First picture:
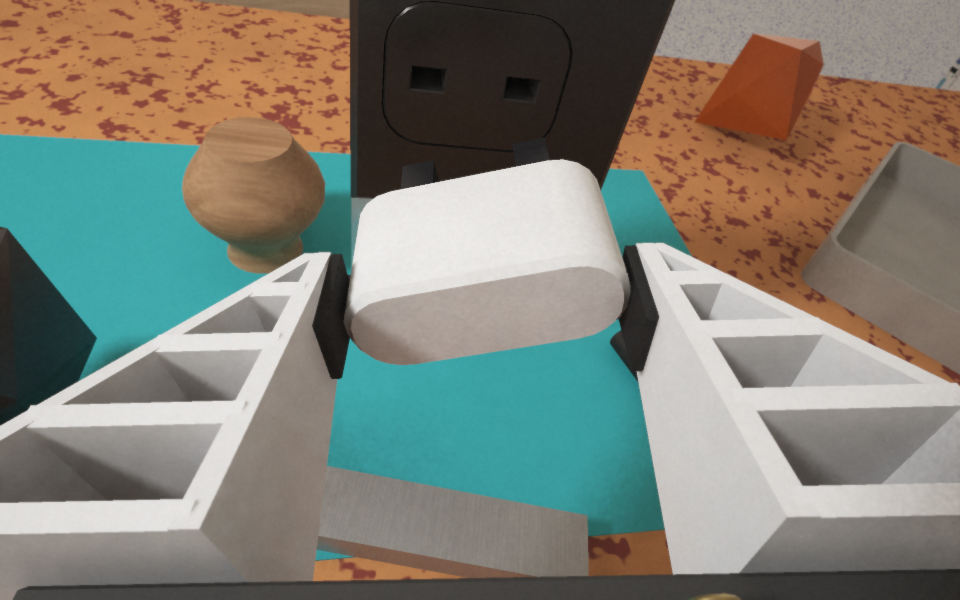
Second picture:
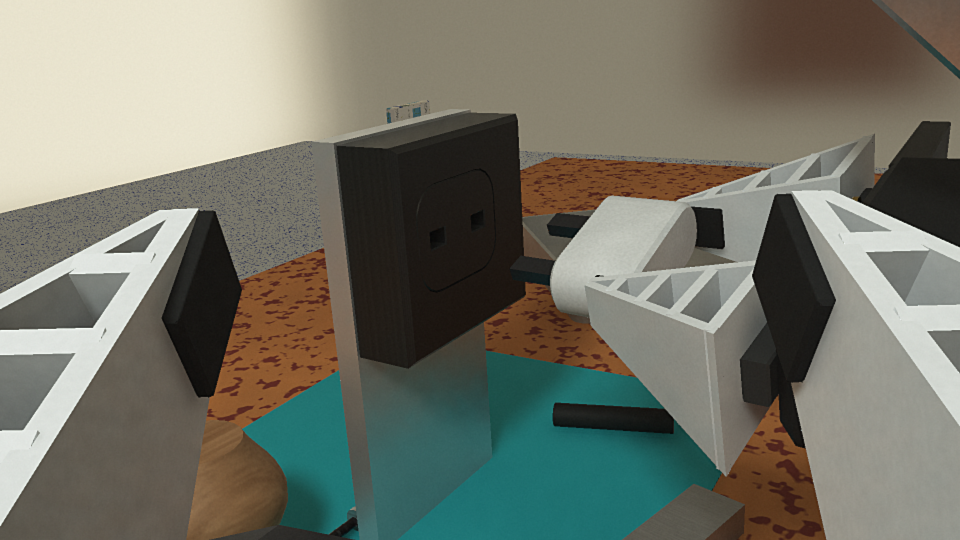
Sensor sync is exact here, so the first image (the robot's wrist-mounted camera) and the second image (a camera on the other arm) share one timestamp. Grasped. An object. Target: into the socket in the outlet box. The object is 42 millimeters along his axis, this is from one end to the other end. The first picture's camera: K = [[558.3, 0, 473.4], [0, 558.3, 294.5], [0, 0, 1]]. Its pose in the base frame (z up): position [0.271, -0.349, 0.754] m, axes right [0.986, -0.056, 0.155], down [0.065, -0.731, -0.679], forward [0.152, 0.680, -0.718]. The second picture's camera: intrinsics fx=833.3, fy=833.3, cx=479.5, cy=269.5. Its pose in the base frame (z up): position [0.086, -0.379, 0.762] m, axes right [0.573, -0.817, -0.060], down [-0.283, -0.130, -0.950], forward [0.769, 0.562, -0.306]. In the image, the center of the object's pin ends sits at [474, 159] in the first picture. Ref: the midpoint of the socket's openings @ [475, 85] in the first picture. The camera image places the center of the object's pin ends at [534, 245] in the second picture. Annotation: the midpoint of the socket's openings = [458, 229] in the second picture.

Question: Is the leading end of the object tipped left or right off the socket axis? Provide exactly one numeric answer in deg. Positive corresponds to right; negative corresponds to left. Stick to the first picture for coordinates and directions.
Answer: +3
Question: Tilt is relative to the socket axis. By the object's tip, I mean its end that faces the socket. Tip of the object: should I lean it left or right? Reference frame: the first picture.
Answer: Left.
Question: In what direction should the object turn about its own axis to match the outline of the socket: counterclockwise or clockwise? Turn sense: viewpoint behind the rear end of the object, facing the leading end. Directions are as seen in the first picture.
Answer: clockwise
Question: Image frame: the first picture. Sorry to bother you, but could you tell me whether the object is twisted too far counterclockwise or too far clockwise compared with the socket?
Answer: Counterclockwise
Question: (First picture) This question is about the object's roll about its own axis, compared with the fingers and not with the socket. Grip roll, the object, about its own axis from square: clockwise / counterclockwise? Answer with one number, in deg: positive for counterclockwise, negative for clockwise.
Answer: +10
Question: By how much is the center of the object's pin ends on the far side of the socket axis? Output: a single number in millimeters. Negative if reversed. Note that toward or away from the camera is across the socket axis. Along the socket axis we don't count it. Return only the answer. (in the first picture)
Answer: +0.5
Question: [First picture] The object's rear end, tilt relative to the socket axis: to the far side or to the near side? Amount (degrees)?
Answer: 1 degree to the near side
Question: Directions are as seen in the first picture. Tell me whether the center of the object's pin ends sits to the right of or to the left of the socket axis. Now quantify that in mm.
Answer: 2.9 mm left
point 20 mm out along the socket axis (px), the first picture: [483, 131]
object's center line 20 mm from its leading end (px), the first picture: [479, 223]
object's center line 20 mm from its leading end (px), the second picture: [594, 253]
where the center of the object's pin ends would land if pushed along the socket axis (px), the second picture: [454, 235]
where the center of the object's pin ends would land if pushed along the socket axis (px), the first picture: [463, 89]
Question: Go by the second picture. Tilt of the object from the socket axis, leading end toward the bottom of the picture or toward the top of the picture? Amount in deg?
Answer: 1 degree up
